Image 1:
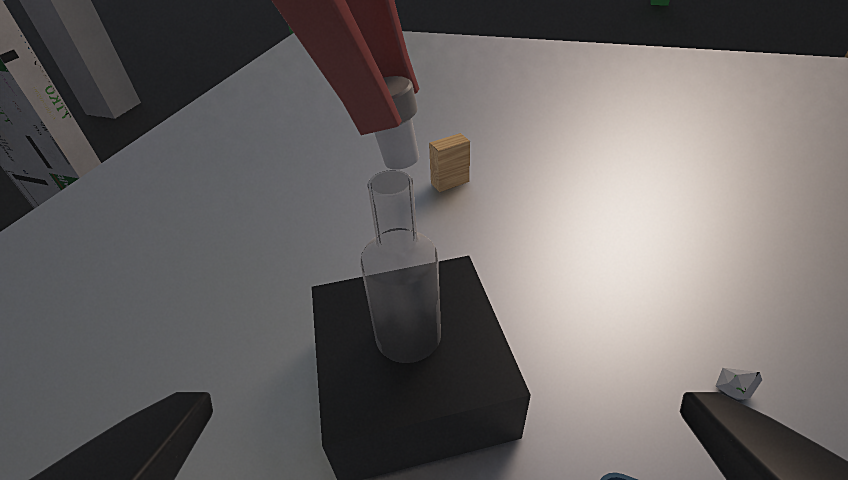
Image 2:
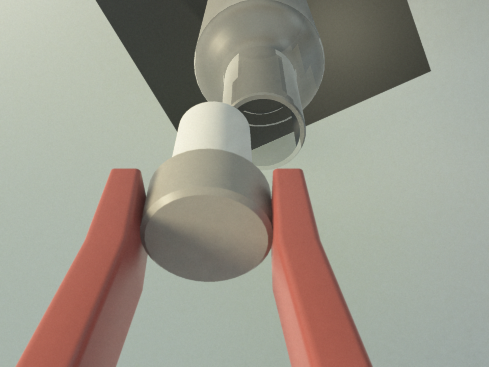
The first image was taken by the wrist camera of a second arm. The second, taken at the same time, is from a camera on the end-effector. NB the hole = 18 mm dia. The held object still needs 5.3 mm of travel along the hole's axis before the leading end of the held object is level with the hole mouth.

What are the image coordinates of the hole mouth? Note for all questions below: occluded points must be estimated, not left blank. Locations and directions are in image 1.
(390, 182)
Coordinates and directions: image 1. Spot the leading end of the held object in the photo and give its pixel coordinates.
(401, 159)
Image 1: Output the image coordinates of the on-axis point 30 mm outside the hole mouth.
(383, 122)
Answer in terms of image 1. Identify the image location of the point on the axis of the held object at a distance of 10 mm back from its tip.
(396, 140)
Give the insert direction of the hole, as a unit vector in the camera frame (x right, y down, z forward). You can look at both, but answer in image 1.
[0.05, 0.74, 0.67]
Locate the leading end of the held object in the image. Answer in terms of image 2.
(214, 132)
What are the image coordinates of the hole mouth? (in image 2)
(262, 133)
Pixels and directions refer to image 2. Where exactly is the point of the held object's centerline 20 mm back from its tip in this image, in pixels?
(210, 188)
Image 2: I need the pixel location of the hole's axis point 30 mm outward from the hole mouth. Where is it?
(266, 201)
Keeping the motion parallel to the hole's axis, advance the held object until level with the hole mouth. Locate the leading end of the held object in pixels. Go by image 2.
(215, 122)
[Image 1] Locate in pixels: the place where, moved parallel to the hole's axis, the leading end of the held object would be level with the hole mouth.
(402, 169)
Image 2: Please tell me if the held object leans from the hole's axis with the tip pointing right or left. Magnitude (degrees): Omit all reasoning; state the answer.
1 deg left
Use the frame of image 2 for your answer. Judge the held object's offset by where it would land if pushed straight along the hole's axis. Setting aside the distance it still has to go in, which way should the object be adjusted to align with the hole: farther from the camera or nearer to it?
Farther
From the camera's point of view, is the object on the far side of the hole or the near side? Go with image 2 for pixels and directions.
The near side
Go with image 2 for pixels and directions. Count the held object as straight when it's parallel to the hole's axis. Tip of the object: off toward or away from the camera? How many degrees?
Toward, 9°
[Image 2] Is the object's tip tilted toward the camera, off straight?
Yes.
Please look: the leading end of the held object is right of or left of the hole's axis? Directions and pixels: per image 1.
Right
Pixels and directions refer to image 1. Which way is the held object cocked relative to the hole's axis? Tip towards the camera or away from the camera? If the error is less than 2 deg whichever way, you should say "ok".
Towards
